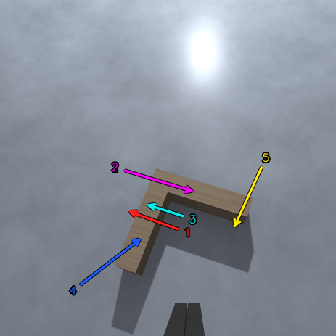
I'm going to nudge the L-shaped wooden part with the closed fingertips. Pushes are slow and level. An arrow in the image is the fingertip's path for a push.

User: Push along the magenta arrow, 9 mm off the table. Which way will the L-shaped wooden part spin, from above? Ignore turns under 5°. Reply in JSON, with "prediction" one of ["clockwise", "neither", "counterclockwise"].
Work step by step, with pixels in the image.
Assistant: The push goes from [125, 170] to [191, 191].
In the image, it goes mostly right.
The center of mass is at [176, 211].
The push's line passes above the center of mass.
Pushing right, above the center of mass, turns it clockwise.
Answer: {"prediction": "clockwise"}
